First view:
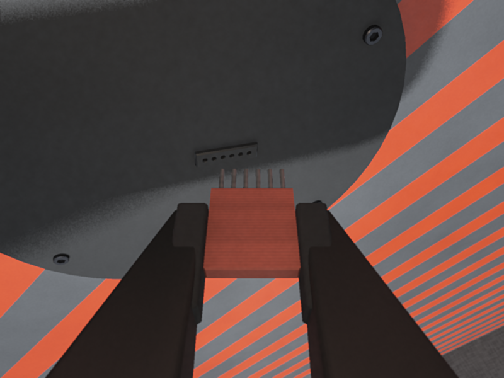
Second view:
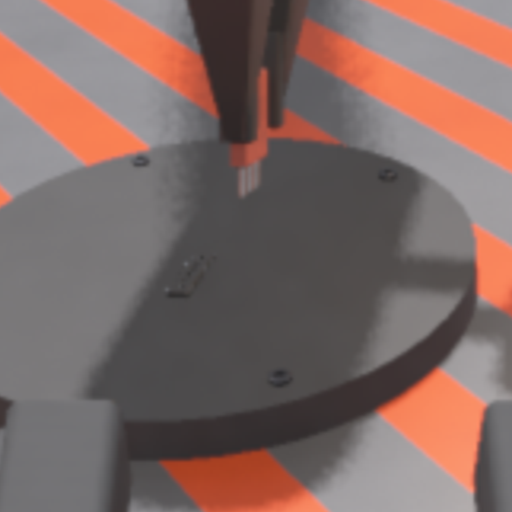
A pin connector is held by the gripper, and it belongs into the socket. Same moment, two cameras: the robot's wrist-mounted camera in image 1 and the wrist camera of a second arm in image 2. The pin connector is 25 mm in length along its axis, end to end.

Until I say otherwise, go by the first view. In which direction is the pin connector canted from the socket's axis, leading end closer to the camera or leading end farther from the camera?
Farther
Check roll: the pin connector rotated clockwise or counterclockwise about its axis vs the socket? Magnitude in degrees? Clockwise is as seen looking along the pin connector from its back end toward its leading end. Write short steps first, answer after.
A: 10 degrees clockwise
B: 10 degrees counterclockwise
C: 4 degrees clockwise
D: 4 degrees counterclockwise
Across its leading end, its midline runs from (220, 170) to (283, 170)
Matched to the socket, that would run from (220, 168) to (283, 171)
So it's rolled about 4° counterclockwise
So: D
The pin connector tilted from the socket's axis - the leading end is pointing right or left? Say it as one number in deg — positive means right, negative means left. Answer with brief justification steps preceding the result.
Leading end at (252, 170)
20 mm back along its center line: (252, 250)
If it were straight, that would be at (284, 248)
The difference has a component of 31.2 px left
At about 5.55 px/mm, that's 31.2 / 5.55 = 5.6 mm
Its back end leans asin(5.6 / 20) = 16° that way, so its leading end points right
So: +16
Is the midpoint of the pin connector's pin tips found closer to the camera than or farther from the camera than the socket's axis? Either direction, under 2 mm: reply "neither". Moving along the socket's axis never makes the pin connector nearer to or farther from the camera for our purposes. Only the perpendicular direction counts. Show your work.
The first view: leading end at (252, 170), socket at (227, 156)
The second view: leading end at (248, 191), socket at (190, 271)
Let g be the gap along the axis, d the offset away from the first view's camera, and s the offset to the right in the first view
s ≈ 4.3 mm
In the first view it looks 4.5 mm out along the axis: 0.73 g + 0.68 d - 0.02 s = 4.5
In the second view it looks 14.7 mm across the axis (right is positive): -0.99 d - 0.13 s = 14.7
Solving: g = 20.6 mm, d = -15.4 mm
So: Closer
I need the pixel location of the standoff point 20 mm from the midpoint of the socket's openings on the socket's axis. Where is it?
(248, 212)
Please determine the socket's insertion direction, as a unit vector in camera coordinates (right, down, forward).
[-0.30, -0.74, 0.60]
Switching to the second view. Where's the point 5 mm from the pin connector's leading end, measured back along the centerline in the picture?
(249, 167)
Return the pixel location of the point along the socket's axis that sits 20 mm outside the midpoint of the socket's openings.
(178, 190)
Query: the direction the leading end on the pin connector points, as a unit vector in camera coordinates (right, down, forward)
[-0.01, 0.96, 0.29]
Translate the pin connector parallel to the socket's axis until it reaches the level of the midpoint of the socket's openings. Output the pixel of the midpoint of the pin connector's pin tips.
(259, 275)
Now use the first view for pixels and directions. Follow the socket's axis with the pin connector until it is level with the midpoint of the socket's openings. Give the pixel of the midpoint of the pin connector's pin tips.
(227, 110)
